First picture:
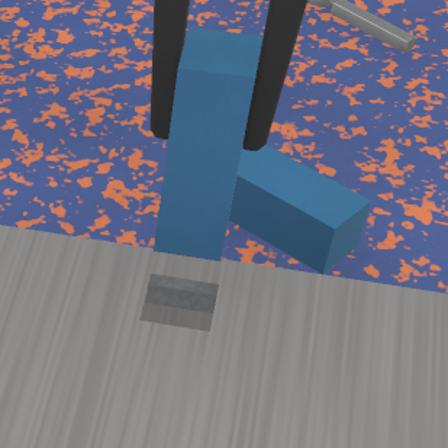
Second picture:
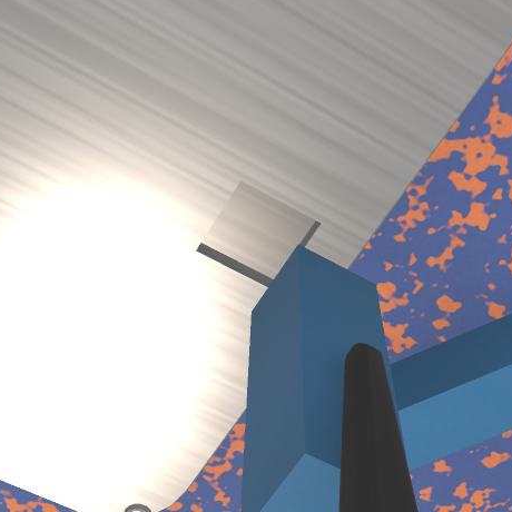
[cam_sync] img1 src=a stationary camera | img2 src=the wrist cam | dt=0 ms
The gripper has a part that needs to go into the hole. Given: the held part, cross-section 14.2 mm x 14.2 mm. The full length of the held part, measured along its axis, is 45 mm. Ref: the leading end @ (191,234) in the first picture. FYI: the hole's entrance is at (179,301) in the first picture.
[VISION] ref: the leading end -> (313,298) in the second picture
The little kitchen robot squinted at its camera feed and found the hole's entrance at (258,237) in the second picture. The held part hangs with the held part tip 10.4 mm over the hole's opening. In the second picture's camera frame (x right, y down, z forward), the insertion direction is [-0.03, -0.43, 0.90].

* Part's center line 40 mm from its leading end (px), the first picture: (217,76)
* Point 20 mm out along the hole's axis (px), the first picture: (190,232)
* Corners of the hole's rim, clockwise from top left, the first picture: (150,273), (219,284), (210,331), (139,320)
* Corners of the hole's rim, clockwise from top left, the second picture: (241,180), (321,223), (274,290), (195,250)
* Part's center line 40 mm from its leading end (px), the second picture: (324,485)
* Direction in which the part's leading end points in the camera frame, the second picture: [-0.04, -0.43, 0.90]
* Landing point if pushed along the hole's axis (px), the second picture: (312,264)
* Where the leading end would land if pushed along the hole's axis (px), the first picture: (185,270)
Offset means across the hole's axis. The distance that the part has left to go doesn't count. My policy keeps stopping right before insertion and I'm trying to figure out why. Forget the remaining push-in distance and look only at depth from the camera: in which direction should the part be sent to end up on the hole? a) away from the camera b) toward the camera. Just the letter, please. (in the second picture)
b
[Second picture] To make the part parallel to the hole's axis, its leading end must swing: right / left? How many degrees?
Right, 1°
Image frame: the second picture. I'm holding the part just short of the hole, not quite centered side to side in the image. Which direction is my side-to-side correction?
Leftward.
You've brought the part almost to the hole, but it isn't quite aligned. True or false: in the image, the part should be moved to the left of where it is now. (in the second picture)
True
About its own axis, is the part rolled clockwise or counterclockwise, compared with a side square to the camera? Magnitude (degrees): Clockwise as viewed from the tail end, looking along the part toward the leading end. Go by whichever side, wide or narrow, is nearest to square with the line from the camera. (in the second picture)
Clockwise, 34°
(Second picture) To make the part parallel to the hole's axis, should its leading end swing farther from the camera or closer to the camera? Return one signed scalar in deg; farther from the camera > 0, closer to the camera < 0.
0
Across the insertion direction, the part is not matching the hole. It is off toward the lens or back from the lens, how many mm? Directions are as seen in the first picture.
Back from the lens, 10.3 mm.
